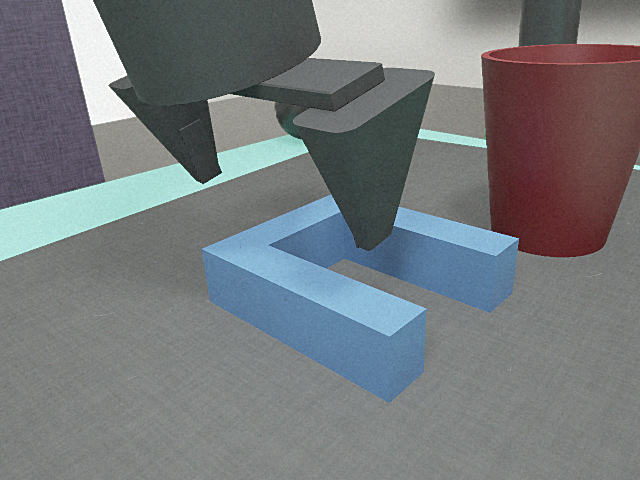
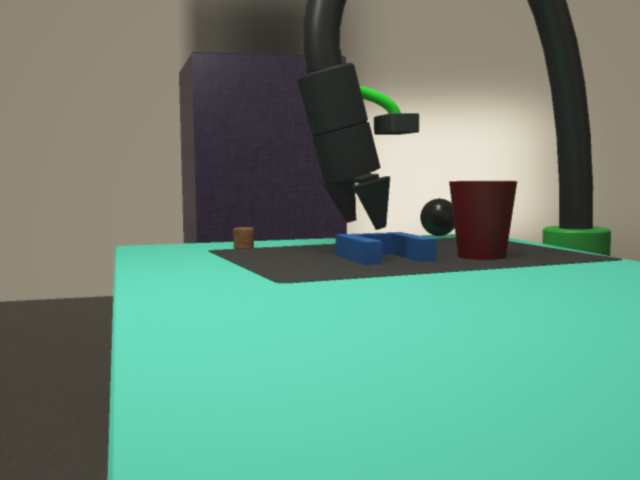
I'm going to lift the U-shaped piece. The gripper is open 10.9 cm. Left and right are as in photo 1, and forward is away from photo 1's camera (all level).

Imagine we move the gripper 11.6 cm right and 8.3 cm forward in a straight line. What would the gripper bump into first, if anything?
The cup
